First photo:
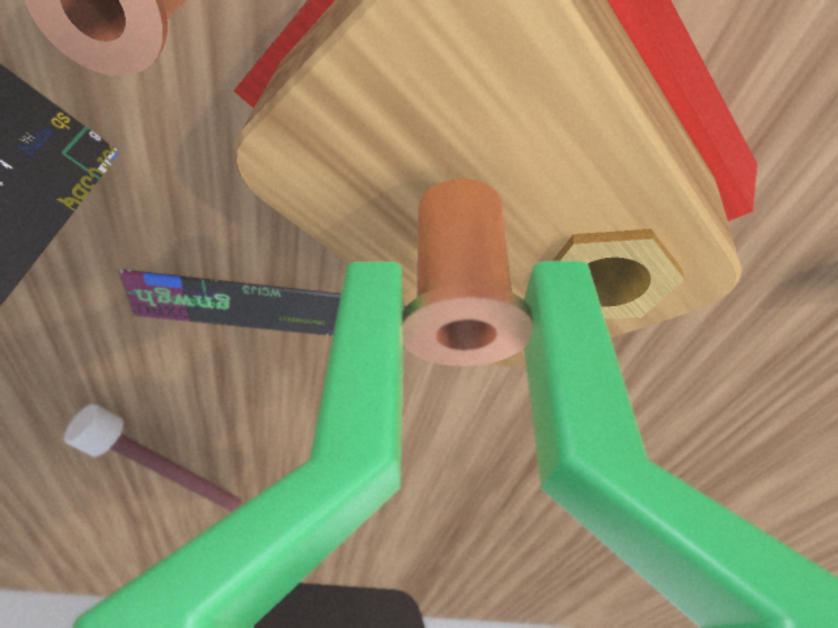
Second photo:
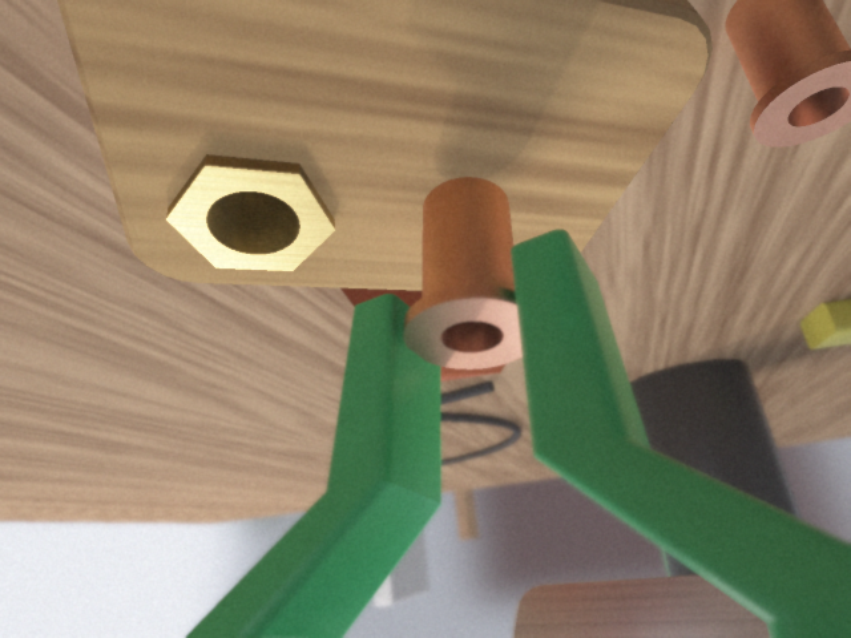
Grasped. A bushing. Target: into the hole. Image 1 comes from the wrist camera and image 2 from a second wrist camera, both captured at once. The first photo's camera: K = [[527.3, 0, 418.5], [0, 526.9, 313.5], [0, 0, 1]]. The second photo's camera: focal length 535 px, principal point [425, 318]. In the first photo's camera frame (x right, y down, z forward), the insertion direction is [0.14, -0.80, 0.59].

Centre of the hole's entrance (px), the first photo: [609, 283]
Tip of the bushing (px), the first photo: [459, 210]
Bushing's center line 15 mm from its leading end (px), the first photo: [463, 289]
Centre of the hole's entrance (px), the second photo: [254, 225]
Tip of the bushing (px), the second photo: [465, 209]
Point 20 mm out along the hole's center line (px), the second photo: [249, 336]
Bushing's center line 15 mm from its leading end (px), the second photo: [469, 290]
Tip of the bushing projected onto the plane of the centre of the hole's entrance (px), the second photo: [462, 198]
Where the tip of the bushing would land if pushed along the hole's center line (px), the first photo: [461, 199]

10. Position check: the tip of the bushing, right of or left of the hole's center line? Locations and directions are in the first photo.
Left

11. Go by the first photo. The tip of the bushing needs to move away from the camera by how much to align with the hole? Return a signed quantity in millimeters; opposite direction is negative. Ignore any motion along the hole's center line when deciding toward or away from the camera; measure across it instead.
+20.7

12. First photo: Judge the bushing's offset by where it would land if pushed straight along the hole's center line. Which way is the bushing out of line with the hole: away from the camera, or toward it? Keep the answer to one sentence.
It is out of line toward the camera.

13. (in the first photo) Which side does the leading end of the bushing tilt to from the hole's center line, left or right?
Left

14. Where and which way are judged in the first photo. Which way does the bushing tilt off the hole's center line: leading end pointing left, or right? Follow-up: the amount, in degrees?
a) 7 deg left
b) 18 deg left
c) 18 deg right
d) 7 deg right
a

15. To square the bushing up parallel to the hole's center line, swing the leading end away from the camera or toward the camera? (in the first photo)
Away

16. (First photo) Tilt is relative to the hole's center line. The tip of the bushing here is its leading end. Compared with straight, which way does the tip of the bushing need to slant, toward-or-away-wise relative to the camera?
Away from the camera

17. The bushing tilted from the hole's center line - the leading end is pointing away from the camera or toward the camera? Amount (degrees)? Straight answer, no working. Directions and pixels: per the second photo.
Toward, 1 deg

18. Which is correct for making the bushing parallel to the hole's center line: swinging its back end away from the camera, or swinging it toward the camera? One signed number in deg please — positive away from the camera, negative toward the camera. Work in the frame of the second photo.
-1
